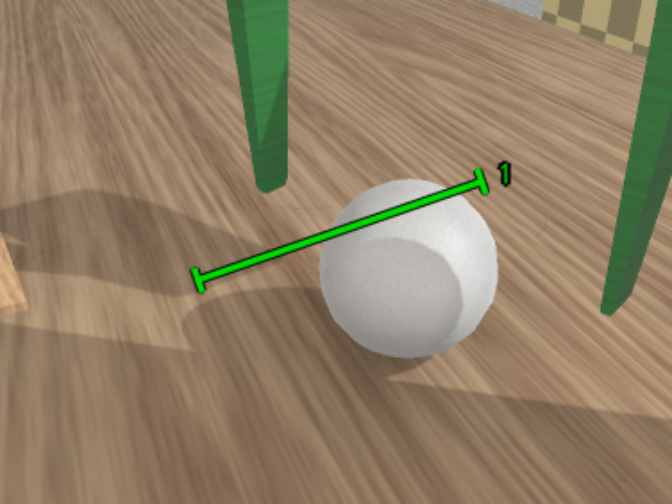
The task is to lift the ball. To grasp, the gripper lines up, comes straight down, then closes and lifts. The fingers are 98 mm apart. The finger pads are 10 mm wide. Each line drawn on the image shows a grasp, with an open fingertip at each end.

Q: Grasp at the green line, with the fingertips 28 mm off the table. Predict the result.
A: It slips out as the fingers close.
